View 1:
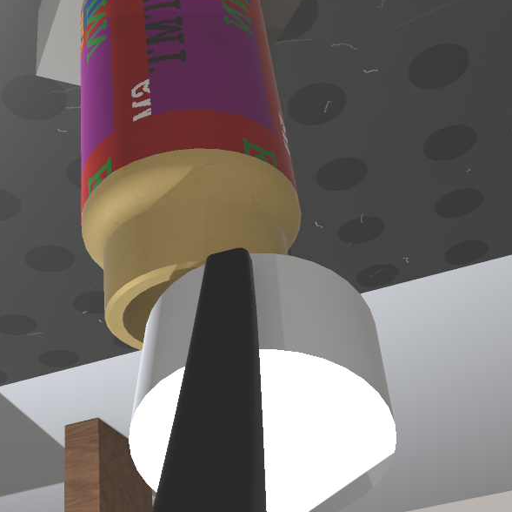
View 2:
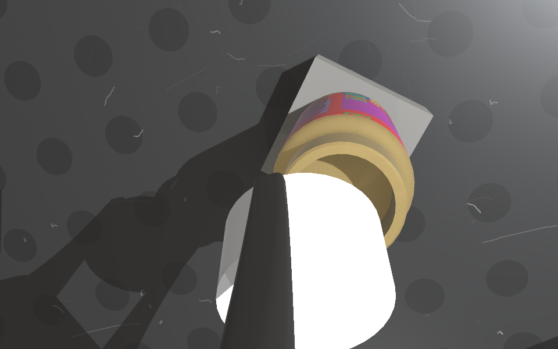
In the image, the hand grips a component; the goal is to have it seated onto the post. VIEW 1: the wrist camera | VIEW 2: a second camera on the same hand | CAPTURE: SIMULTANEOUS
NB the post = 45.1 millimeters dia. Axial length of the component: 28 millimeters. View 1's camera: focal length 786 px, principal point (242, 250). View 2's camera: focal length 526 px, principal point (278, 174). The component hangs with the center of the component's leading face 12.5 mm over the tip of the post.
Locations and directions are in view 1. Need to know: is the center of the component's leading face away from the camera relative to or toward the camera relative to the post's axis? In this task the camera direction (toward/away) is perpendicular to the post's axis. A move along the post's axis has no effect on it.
toward
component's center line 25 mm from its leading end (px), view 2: (305, 293)
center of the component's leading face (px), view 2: (302, 235)
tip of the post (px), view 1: (201, 315)
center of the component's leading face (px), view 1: (260, 345)
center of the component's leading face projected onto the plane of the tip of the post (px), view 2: (305, 221)
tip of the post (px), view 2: (341, 205)

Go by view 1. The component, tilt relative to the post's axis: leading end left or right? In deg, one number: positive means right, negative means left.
6

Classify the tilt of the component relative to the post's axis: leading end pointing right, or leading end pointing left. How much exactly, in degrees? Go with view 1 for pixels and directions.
right, 6°
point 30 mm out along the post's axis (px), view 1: (213, 438)

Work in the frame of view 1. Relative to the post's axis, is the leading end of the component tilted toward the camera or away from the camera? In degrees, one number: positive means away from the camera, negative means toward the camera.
21

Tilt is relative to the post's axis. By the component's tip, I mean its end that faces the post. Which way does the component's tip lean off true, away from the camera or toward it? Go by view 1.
Away
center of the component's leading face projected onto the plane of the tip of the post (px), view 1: (253, 296)
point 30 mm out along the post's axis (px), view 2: (339, 239)
